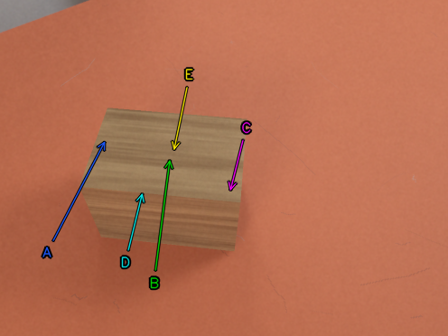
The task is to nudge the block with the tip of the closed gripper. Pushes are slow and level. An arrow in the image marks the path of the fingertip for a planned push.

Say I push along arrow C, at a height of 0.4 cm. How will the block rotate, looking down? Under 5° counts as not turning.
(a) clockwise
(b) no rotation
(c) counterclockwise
a
